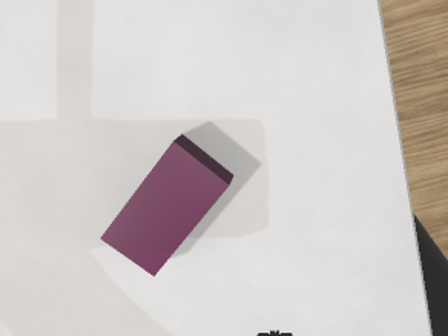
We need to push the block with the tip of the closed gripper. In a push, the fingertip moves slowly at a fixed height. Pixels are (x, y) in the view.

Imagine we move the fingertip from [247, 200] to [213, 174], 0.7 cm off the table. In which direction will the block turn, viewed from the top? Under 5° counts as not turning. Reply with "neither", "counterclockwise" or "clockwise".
counterclockwise
